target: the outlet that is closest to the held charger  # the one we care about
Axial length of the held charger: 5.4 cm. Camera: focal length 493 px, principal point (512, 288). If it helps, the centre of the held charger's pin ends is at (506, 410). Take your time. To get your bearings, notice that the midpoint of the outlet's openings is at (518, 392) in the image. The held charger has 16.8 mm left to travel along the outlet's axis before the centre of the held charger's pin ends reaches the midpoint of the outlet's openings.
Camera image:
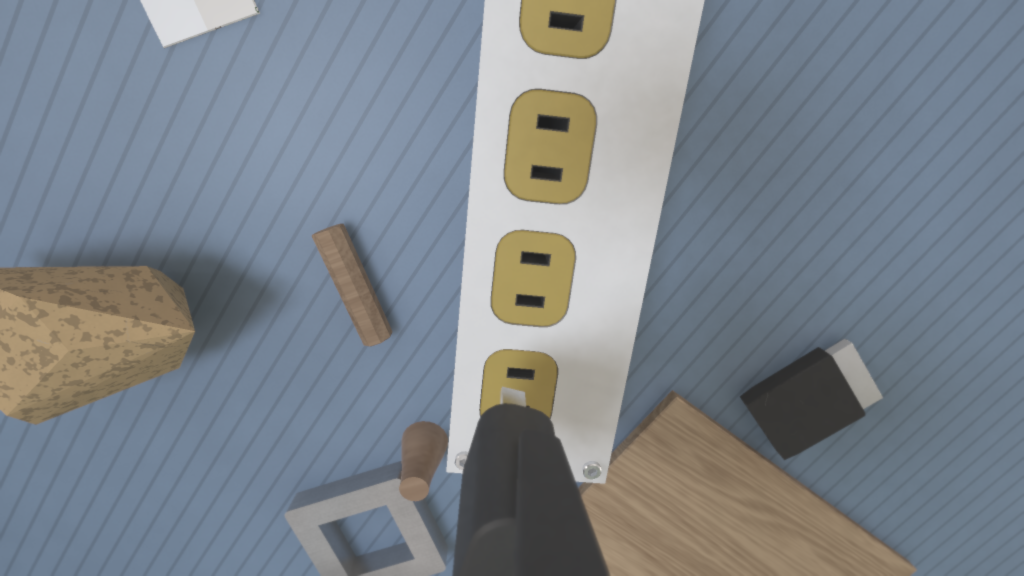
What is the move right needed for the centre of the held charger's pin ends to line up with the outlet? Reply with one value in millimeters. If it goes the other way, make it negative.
3.8

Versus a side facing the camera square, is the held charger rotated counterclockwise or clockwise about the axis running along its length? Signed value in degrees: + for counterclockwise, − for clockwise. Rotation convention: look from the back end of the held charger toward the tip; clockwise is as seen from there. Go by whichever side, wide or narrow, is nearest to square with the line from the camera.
-17

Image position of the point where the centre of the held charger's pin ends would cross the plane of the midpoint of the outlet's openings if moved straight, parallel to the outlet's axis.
(505, 380)

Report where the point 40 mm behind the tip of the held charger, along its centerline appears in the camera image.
(509, 524)

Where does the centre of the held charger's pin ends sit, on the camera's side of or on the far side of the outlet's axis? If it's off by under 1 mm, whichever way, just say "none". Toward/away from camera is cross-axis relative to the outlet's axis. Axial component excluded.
Camera's side

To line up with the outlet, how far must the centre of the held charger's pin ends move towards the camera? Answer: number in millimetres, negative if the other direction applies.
-4.3

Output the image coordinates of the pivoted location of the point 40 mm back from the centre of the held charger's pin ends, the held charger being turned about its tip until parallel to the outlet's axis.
(509, 523)

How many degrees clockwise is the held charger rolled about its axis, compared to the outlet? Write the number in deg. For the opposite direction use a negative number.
10

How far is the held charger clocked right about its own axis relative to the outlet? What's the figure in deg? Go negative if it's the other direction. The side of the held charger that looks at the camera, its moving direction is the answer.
10
